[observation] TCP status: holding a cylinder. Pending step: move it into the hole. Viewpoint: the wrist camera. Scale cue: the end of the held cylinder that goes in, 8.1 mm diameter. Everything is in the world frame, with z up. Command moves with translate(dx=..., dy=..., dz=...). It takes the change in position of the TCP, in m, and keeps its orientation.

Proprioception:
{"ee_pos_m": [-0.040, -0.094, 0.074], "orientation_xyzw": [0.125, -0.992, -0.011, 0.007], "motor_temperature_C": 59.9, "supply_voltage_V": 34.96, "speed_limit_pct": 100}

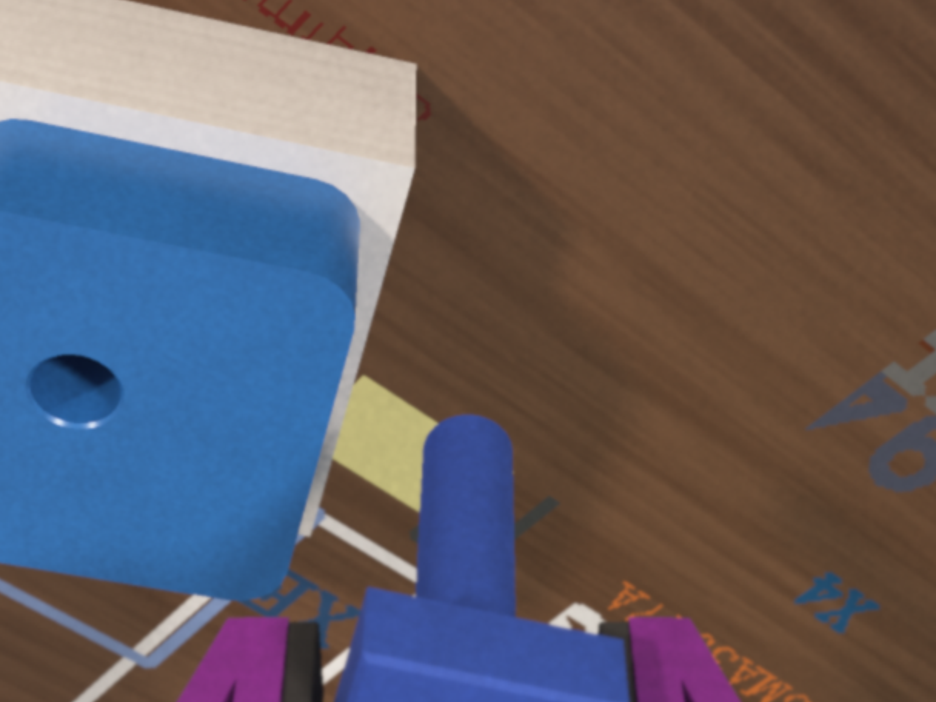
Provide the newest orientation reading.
[0.125, -0.992, -0.011, 0.007]
